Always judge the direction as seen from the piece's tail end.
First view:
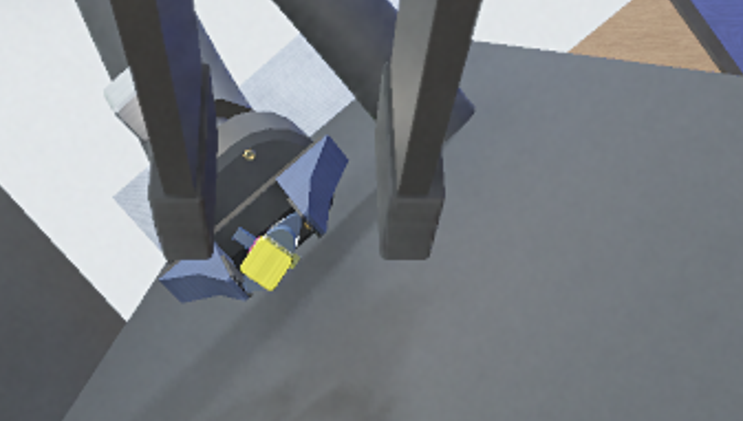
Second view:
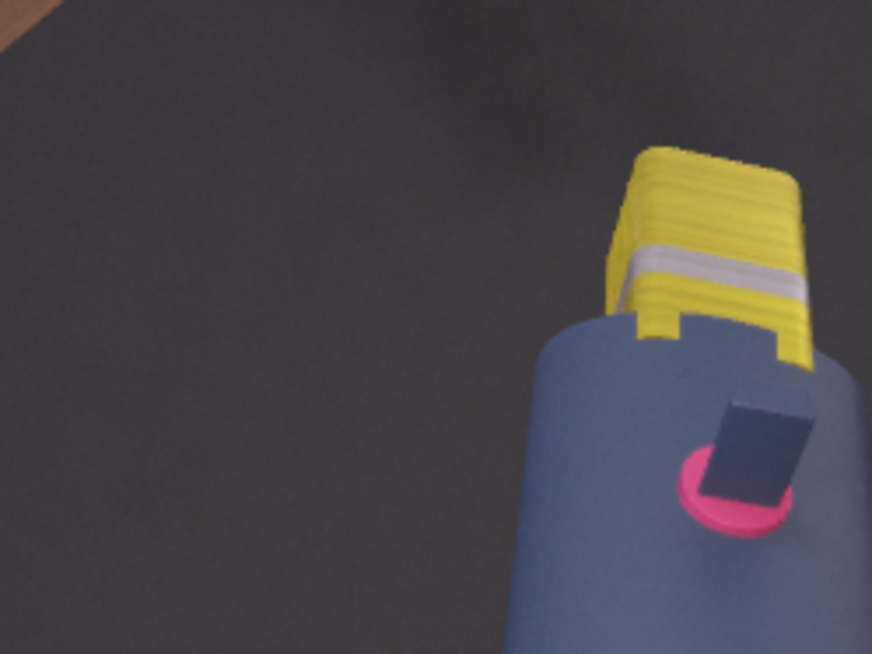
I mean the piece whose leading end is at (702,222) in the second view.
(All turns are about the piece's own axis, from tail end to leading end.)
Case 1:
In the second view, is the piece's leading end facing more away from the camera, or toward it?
Away
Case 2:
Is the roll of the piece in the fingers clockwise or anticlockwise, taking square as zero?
Clockwise
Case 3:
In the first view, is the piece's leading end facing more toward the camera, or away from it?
Toward
